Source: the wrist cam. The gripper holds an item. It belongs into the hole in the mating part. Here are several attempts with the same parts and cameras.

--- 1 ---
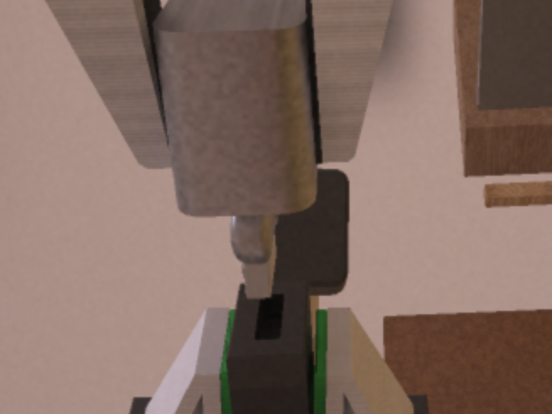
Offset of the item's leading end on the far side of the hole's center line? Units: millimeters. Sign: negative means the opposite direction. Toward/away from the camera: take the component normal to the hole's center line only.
-5.4
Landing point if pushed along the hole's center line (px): (267,336)
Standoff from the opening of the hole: 11.7 mm

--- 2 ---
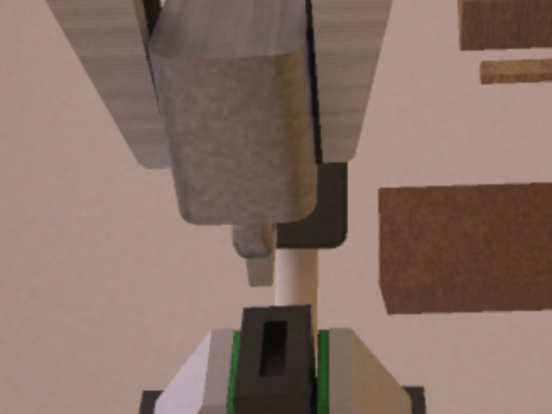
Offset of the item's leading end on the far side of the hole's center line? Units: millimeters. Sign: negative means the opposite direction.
0.0
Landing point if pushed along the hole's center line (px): (273,347)
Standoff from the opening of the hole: 20.1 mm

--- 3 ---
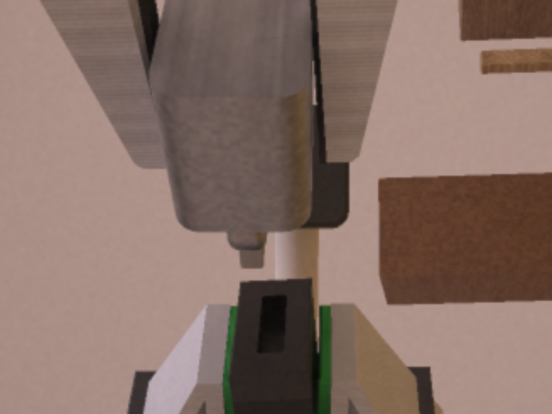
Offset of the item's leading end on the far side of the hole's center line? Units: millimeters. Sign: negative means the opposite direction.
8.5
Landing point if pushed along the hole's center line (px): (260,286)
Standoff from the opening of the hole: 10.8 mm

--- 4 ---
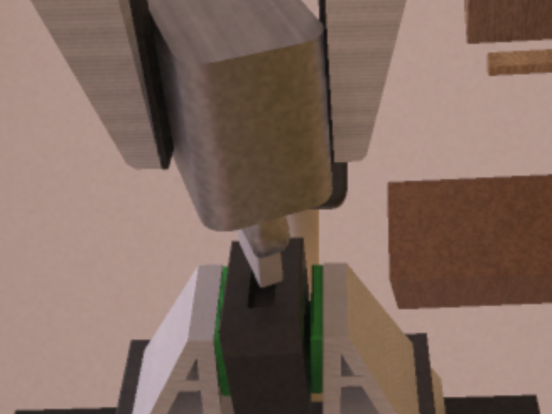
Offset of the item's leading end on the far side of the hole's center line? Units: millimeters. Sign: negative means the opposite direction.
0.1
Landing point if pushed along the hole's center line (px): (263,279)
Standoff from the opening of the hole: 3.8 mm

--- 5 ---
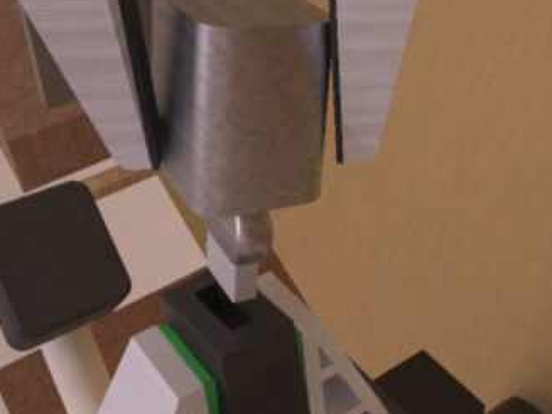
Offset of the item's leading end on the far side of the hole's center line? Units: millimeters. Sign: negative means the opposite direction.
0.8
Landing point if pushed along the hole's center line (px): (234,299)
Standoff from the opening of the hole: 3.5 mm

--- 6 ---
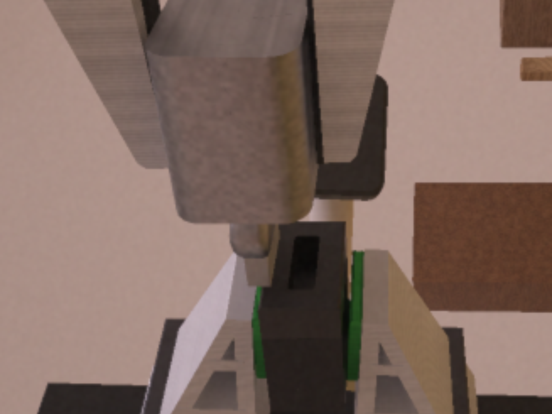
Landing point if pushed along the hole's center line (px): (264,262)
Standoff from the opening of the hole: 0.1 mm
